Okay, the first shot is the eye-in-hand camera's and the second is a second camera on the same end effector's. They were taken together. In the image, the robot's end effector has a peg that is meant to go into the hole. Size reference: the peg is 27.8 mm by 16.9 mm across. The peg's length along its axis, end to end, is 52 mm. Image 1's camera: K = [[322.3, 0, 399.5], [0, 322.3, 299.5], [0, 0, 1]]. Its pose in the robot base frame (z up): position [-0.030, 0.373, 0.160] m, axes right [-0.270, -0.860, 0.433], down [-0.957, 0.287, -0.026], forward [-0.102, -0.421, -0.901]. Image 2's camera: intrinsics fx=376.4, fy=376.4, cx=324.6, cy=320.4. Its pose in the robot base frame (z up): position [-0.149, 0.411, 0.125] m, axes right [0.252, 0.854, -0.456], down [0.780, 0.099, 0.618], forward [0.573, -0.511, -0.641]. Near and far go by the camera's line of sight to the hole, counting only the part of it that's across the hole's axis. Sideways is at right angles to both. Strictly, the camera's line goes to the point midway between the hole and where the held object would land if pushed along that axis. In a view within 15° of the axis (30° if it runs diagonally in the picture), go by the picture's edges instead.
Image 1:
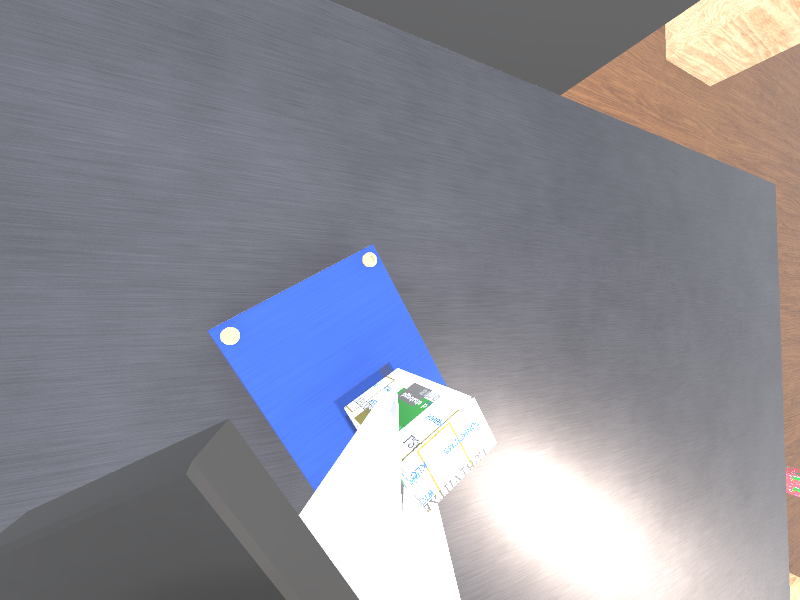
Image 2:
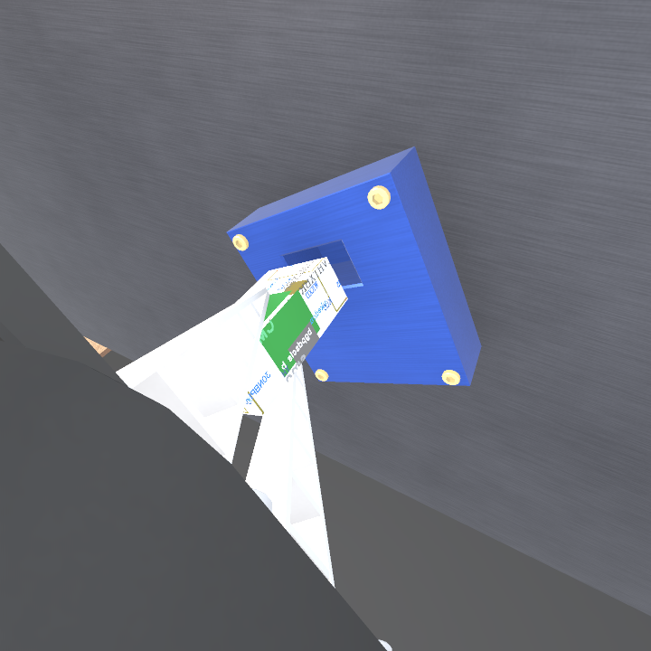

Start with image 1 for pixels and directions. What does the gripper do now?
It's lined up and straight, so guide it straight in.
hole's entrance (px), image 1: [372, 397]
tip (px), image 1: [381, 403]
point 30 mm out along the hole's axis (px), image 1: [401, 418]
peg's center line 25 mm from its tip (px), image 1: [408, 421]
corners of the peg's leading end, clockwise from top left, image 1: [343, 407], [397, 367], [415, 399], [363, 440]
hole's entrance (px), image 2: [319, 270]
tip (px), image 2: [306, 284]
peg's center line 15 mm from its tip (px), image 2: [284, 309]
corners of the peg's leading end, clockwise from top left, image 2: [268, 270], [326, 256], [348, 298], [290, 307]
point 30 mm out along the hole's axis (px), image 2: [276, 319]
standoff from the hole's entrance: 9.6 mm
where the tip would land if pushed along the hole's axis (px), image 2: [319, 270]
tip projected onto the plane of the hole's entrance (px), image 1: [373, 397]
